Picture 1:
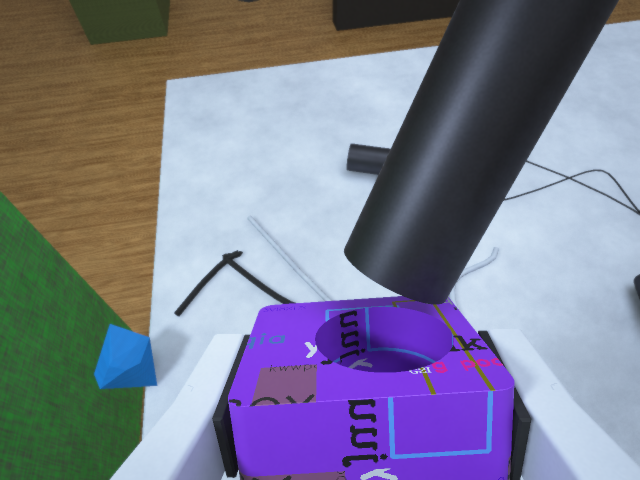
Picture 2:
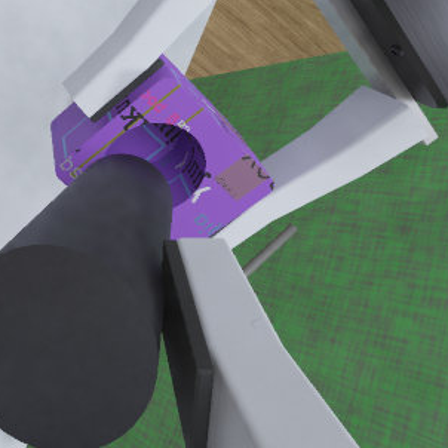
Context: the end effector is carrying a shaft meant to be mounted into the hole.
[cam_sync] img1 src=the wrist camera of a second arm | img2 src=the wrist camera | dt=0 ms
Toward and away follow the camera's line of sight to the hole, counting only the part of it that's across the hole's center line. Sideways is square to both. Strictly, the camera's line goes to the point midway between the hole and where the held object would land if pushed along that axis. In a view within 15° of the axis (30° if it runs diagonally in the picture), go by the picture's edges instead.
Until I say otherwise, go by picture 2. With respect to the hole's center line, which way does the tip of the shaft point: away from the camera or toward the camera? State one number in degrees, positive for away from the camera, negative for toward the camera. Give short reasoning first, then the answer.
Tip at (122, 202)
50 mm back along its center line: (102, 243)
If it were straight, that would be at (154, 318)
The difference has a component of 69.5 px toward the camera
At about 3.14 px/mm, that's 69.5 / 3.14 = 22.1 mm
Its tail end leans asin(22.1 / 50) = 26° that way, so its tip points away from the camera
Answer: +26
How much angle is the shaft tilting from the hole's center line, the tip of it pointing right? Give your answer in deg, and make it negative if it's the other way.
+7
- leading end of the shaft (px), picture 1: (394, 272)
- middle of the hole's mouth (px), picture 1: (382, 334)
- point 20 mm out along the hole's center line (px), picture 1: (379, 263)
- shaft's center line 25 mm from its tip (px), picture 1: (435, 193)
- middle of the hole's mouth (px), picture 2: (152, 169)
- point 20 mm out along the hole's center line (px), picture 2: (166, 203)
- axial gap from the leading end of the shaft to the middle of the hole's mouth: 13.3 mm
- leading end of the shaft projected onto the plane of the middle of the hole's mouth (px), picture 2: (116, 180)
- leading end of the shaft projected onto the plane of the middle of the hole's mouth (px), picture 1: (395, 314)
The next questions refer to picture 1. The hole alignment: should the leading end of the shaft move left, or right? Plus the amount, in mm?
left, 3.9 mm
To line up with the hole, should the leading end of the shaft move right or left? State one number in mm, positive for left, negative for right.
+3.9
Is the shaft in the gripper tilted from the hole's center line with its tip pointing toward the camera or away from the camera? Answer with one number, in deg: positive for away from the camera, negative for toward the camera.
0
